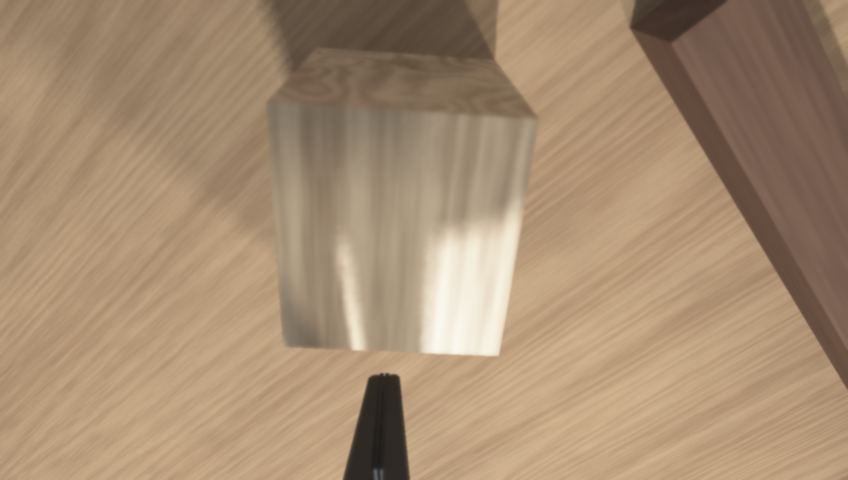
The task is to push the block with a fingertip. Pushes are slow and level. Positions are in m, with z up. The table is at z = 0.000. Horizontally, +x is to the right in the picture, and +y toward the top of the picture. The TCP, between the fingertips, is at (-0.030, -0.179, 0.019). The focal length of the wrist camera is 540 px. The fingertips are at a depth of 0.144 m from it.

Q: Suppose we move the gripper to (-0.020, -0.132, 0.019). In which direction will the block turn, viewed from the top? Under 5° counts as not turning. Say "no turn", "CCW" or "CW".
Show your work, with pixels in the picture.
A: The push goes from (385, 382) to (422, 226).
In the picture, it goes mostly up.
The center of mass is at (400, 188). Projected to the push's height, it's at (400, 178).
The push's line passes right of the center of mass.
Pushing up, right of the center of mass, turns it counterclockwise.
Answer: CCW
